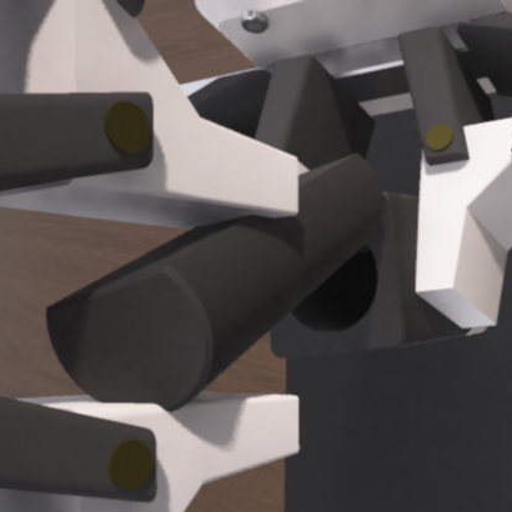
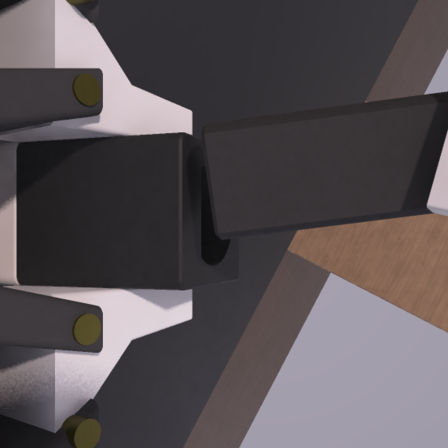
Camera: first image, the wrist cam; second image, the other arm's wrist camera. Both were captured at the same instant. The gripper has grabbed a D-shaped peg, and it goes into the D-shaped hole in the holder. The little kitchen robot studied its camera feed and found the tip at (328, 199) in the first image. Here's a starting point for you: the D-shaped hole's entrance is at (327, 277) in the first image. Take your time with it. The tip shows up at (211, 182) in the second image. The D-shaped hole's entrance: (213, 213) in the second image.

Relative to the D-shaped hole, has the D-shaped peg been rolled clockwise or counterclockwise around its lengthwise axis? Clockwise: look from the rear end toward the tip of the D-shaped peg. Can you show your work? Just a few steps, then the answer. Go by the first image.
Across its tip, its midline runs from (312, 159) to (344, 237)
Matched to the D-shaped hole, that would run from (319, 158) to (338, 238)
So it's rolled about 10° counterclockwise
Answer: counterclockwise
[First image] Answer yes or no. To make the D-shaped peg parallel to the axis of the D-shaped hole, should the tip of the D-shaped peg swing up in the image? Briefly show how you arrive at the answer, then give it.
Tip at (328, 199)
50 mm back along its center line: (179, 299)
If it were straight, that would be at (99, 169)
The difference has a component of 126.1 px down in the image
At about 9.69 px/mm, that's 126.1 / 9.69 = 13.0 mm
Its rear end leans asin(13.0 / 50) = 15° that way, so its tip points up in the image
Answer: no
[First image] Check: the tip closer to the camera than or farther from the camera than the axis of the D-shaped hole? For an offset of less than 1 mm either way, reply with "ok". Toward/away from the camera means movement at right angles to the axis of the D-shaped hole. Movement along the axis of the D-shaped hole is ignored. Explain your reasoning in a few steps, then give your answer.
The first image: tip at (328, 199), D-shaped hole at (327, 277)
The second image: tip at (211, 182), D-shaped hole at (213, 213)
Let g be the gap along the axis, d the offset away from the first image's camera, and s the offset downward in the first image
s ≈ -11.9 mm
In the first image it looks -0.6 mm out along the axis: 0.47 g + 0.88 d + 0.07 s = -0.6
In the second image it looks -0.3 mm out along the axis: 0.92 g - 0.08 d + 0.39 s = -0.3
Solving: g = 4.5 mm, d = -2.2 mm
Answer: closer
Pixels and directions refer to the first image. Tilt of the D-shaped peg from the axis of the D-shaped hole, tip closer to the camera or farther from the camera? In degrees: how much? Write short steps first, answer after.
Tip at (328, 199)
50 mm back along its center line: (179, 299)
If it were straight, that would be at (99, 169)
The difference has a component of 66.0 px closer to the camera
At about 7.83 px/mm, that's 66.0 / 7.83 = 8.4 mm
Its rear end leans asin(8.4 / 50) = 10° that way, so its tip points farther from the camera
Answer: 10 degrees farther
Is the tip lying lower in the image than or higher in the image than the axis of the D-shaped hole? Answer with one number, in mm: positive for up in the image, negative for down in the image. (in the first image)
11.9
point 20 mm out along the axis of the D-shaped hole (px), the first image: (258, 278)
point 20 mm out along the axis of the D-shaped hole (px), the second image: (330, 212)
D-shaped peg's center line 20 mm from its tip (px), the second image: (345, 165)
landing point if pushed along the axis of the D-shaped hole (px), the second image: (183, 183)
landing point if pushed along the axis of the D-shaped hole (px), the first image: (342, 200)
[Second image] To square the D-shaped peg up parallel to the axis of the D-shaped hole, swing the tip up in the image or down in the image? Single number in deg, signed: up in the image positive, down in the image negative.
6
